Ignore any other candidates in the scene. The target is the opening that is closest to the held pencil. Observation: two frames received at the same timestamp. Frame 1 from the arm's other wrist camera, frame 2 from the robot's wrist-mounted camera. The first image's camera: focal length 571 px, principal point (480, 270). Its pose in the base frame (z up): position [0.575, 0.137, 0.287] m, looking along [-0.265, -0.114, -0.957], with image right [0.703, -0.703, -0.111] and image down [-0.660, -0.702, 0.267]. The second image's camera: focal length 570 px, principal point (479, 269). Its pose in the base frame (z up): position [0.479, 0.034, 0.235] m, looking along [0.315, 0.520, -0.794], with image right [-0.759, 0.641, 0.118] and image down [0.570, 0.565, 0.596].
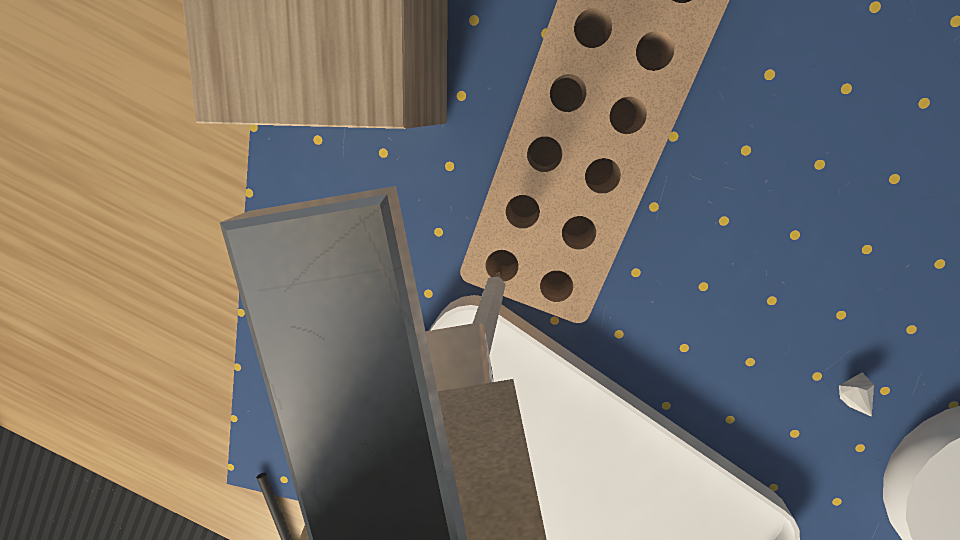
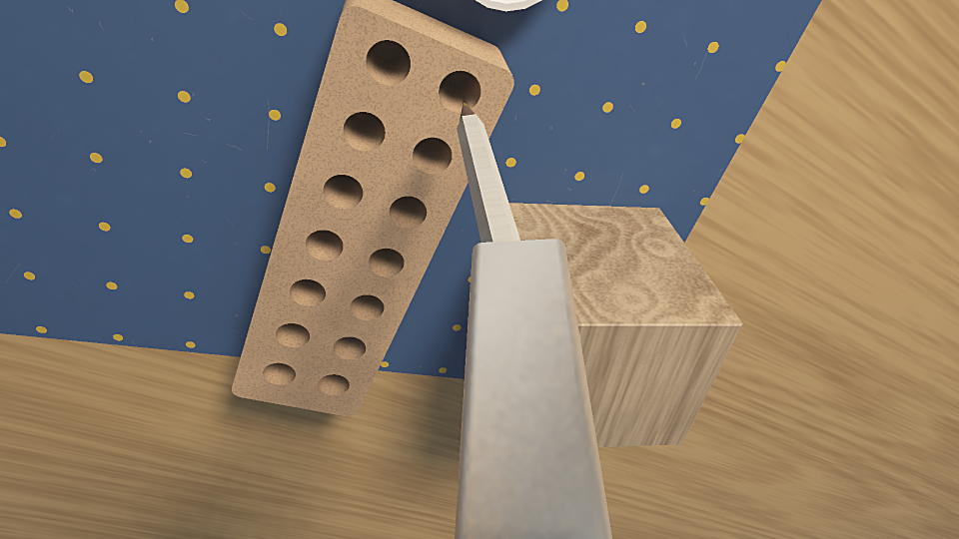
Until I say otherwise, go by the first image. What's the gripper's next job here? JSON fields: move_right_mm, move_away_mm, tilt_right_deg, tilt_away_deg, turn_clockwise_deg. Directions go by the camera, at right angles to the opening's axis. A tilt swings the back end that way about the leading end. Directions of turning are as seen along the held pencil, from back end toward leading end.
{"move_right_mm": 0.4, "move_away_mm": -0.1, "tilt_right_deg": 0, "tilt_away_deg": 0, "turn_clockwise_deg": 0}
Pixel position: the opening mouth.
(501, 265)
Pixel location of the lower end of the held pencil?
(499, 272)
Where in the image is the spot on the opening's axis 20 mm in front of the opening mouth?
(498, 277)
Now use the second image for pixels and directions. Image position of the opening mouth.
(459, 92)
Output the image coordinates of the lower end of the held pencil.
(464, 103)
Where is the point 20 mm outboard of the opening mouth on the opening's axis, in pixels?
(465, 112)
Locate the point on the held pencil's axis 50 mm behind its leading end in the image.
(481, 169)
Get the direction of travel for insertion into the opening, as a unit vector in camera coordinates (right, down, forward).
[-0.12, -0.60, 0.79]
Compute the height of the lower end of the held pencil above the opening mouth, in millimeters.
11.7 mm
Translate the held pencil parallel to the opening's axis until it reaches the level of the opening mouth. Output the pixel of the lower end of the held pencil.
(461, 92)
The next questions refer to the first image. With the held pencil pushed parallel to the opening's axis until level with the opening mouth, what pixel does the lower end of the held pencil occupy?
(501, 265)
